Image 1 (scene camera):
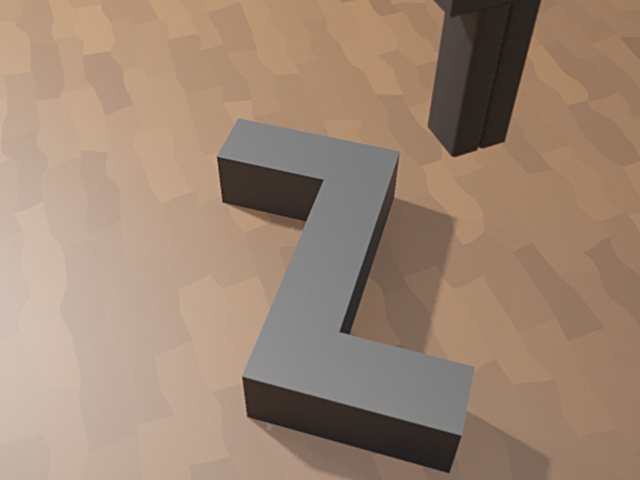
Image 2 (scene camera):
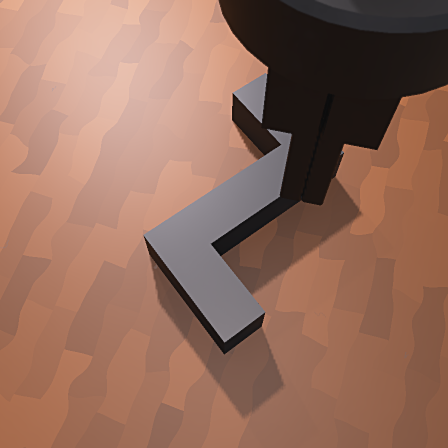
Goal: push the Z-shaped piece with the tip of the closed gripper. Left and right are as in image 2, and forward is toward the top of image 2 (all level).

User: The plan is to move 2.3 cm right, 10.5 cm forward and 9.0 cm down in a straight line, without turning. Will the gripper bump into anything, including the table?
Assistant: Yes.
